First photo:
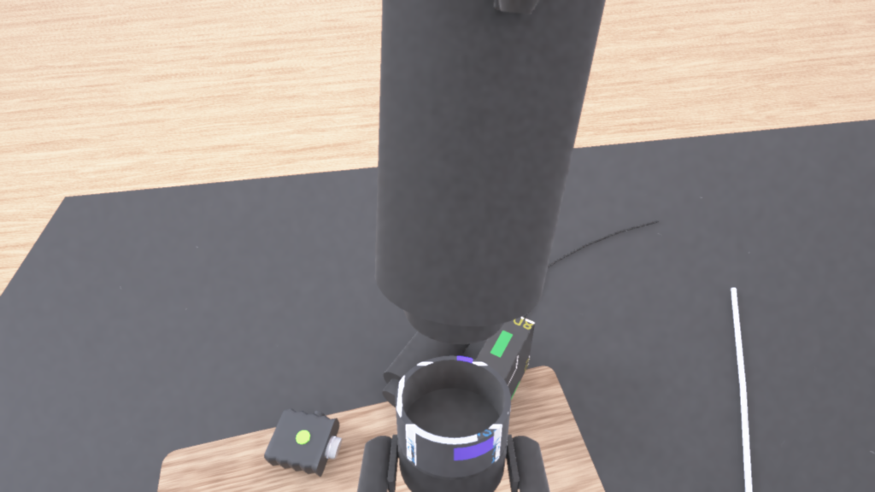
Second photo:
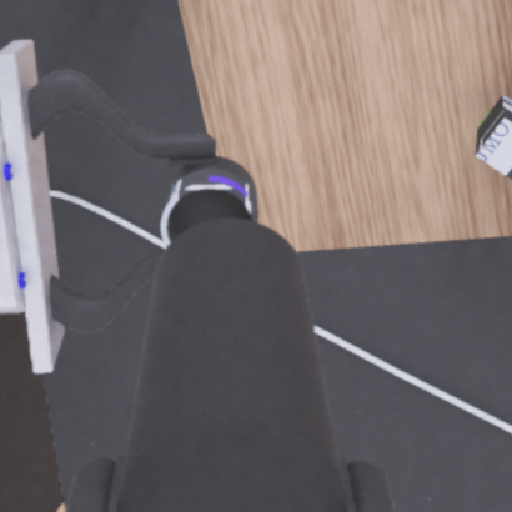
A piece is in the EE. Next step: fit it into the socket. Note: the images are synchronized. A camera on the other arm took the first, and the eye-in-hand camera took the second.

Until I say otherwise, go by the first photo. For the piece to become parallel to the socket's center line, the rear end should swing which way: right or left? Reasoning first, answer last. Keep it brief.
Leading end at (454, 313)
50 mm back along its center line: (481, 88)
If it were straight, that would be at (458, 88)
The difference has a component of 23.2 px right
At about 5.56 px/mm, that's 23.2 / 5.56 = 4.2 mm
Its rear end leans asin(4.2 / 50) = 5° that way, so its leading end points left
So: left

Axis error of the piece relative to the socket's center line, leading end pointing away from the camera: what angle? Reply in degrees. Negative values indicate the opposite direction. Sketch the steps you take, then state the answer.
If it were straight, the piece would be seen about 53° from end-on
It's seen about 55° from end-on
Its rear end leans 55 - 53 = 2° away from the camera, so its leading end points toward the camera
So: -2

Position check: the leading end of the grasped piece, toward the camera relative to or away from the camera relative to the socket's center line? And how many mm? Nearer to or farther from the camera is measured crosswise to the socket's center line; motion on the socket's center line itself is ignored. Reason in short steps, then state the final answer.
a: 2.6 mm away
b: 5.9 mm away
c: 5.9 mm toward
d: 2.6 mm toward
The first photo: leading end at (454, 313), socket at (453, 395)
The second photo: leading end at (229, 261), socket at (209, 228)
Let g be the gap along the axis, d the offset away from the first photo's camera, and s the offset to the right in the first photo
s ≈ -0.1 mm
In the first photo it looks 18.0 mm out along the axis: 0.69 g + 0.72 d = 18.0
In the second photo it looks 5.9 mm across the axis (right is positive): 1.0 d + 0.1 s = 5.9
Solving: g = 19.9 mm, d = 5.9 mm
So: b
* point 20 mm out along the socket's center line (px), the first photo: (454, 329)
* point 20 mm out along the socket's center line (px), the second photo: (206, 261)
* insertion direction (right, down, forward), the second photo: [0.02, -0.32, 0.95]
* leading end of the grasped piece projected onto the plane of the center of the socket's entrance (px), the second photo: (231, 228)
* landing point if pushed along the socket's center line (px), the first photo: (453, 377)

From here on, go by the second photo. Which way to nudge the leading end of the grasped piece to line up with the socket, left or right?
left
